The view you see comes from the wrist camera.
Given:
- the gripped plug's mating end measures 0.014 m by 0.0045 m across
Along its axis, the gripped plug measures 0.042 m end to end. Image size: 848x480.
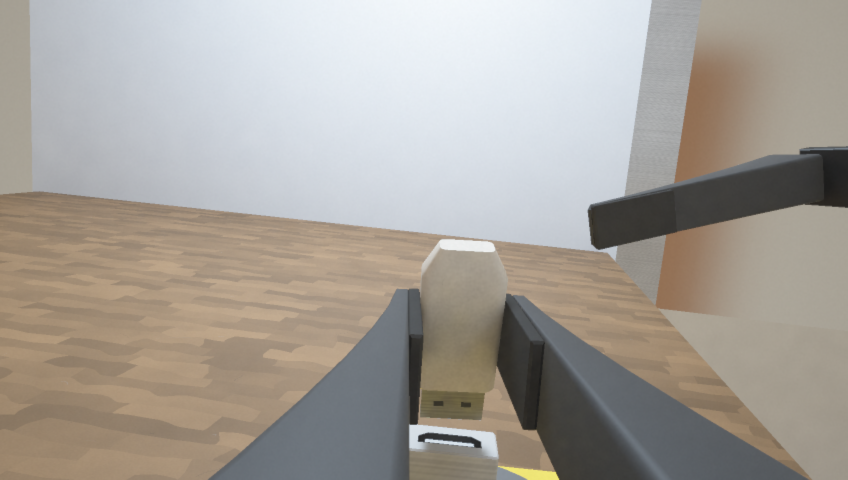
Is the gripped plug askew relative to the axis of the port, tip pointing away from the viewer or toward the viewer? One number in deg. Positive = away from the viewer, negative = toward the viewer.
14

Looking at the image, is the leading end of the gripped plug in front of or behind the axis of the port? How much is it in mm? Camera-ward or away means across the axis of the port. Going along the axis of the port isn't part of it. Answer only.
1 mm behind

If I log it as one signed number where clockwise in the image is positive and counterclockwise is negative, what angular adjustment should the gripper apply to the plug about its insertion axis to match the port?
4°

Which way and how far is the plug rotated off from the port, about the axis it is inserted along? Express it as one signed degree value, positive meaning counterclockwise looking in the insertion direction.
+4°
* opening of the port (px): x=449, y=439
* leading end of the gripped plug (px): x=450, y=413
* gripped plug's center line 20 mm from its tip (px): x=457, y=338
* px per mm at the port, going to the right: 4.4
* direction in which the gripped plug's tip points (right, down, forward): [-0.07, 0.92, 0.38]
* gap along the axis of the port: 6 mm
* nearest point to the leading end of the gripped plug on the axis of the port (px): x=452, y=414
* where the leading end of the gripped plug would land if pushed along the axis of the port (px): x=447, y=437
